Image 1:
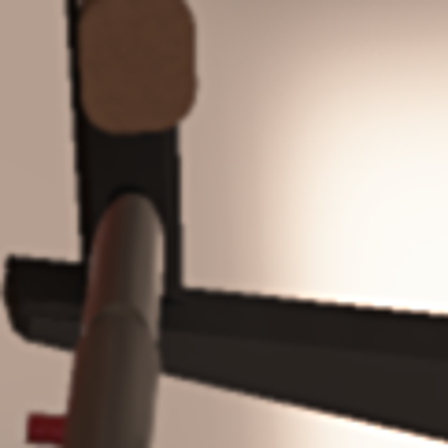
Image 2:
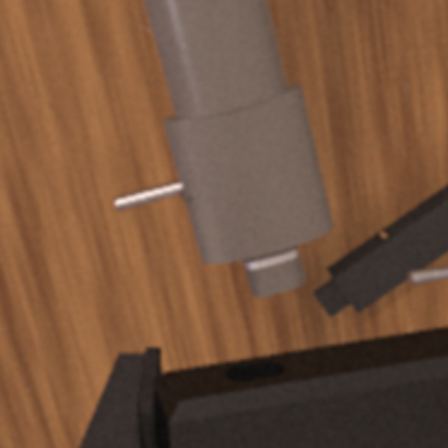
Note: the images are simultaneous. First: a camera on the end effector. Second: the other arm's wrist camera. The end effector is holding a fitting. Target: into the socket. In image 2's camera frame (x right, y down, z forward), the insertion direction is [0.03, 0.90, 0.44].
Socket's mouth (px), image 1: (127, 216)
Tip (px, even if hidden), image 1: (130, 228)
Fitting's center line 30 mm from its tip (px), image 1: (111, 407)
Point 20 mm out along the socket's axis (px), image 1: (135, 295)
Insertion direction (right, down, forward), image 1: [0.07, -0.54, 0.84]
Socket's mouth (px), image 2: (254, 371)
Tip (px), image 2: (279, 287)
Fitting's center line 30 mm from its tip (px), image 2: (220, 56)
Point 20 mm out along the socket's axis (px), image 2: (247, 228)
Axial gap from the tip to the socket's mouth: 11.4 mm
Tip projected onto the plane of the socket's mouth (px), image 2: (282, 366)
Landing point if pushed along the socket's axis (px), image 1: (125, 185)
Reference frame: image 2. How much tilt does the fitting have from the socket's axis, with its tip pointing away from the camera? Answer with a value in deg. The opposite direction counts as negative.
-4
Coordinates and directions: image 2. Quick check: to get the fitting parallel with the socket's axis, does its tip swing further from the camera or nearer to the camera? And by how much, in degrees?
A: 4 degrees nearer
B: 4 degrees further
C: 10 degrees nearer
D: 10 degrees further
B
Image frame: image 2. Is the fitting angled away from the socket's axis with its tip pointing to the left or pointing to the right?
Right
